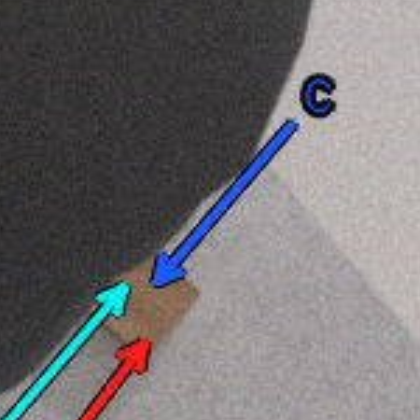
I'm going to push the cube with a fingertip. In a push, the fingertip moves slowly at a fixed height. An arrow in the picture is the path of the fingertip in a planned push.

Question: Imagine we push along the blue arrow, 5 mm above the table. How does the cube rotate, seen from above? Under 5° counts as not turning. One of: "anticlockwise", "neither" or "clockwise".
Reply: neither
